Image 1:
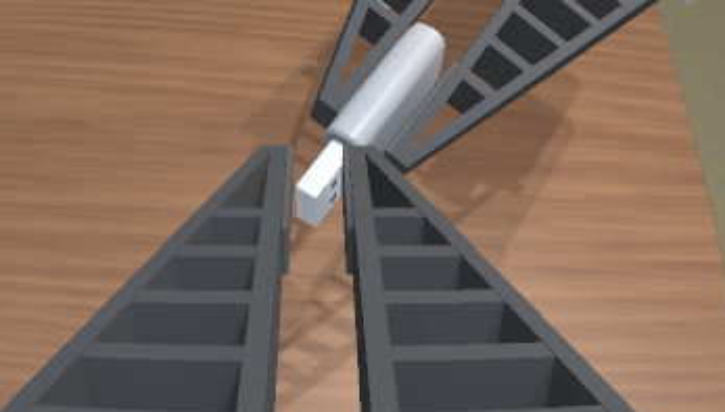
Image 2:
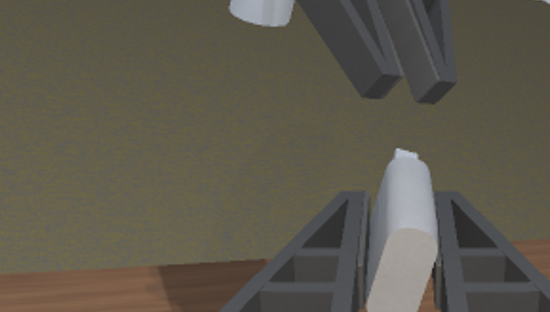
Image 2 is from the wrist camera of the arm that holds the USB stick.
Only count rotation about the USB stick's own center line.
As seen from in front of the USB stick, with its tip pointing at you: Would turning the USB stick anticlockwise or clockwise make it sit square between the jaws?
clockwise
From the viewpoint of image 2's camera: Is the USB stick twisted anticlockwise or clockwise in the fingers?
clockwise
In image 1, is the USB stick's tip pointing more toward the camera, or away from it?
toward
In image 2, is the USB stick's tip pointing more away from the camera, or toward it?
away
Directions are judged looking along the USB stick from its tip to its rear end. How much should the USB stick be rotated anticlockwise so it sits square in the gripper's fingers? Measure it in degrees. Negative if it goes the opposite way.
-16.6
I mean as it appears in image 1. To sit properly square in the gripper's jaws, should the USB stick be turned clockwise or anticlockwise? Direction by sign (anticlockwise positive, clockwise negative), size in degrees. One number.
-16.6
